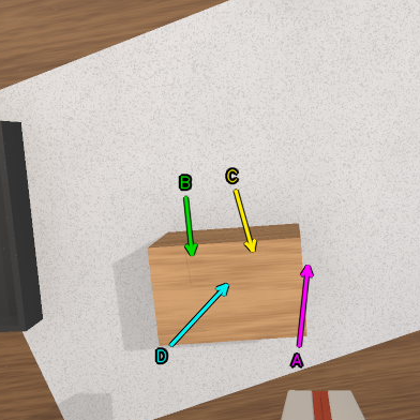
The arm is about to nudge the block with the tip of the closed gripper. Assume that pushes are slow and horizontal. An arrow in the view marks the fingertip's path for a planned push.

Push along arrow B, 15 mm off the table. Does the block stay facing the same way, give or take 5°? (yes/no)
no

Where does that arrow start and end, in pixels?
From (185, 197) to (191, 253)
